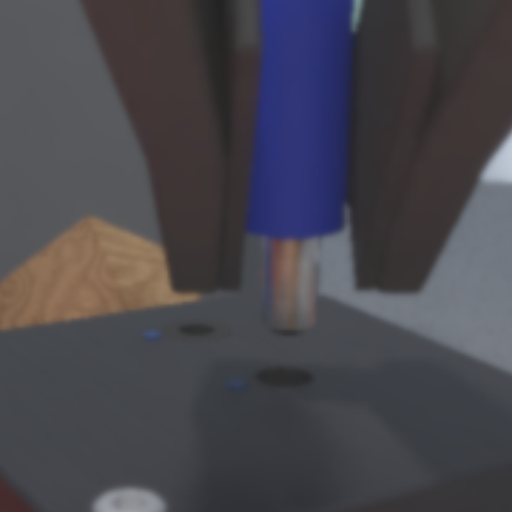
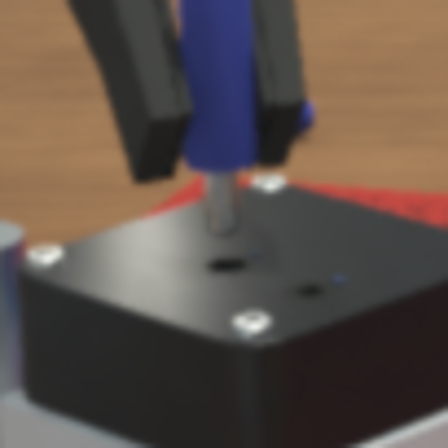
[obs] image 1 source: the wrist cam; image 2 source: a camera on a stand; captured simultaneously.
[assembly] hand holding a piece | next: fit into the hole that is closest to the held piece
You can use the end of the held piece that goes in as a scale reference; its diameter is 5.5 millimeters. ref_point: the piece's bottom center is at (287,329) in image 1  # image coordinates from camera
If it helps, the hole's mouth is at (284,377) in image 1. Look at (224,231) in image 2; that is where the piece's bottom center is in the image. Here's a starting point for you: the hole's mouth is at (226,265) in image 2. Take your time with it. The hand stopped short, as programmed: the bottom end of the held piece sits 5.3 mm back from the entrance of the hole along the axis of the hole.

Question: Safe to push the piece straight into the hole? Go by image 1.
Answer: Yes. It's lined up and straight, so guide it straight in.
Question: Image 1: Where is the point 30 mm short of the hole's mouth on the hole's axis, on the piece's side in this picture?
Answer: (292,89)
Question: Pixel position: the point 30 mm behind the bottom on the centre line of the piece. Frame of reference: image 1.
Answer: (296,33)
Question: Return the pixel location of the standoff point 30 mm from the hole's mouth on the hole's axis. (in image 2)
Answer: (219,76)
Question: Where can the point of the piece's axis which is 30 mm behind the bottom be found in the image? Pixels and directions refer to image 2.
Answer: (216,42)
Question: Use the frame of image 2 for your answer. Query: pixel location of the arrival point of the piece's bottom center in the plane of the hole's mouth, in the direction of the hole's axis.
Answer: (225,265)
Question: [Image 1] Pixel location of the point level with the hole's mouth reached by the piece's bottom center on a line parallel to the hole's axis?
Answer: (285,378)
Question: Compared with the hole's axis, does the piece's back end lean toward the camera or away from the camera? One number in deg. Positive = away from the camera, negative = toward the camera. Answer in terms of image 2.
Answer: 0
